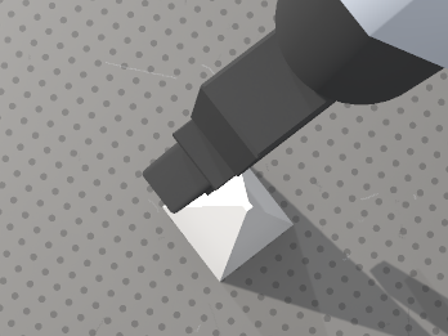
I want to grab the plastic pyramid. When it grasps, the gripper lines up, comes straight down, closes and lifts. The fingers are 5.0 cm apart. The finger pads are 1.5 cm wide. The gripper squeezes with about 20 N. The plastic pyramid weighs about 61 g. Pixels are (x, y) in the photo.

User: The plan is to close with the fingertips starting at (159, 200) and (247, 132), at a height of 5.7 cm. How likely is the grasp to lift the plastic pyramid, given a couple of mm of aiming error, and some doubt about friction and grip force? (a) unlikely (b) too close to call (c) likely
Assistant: a
